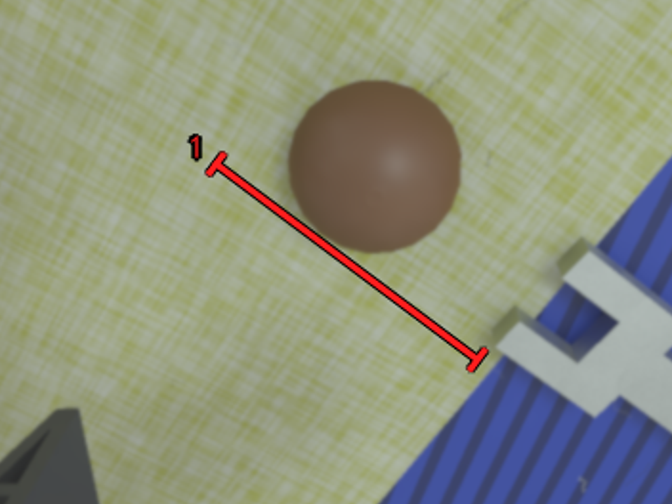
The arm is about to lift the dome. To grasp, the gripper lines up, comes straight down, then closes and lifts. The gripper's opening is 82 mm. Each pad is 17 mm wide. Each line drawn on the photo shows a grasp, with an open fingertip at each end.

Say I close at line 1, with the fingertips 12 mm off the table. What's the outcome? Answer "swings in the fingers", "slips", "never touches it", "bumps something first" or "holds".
slips
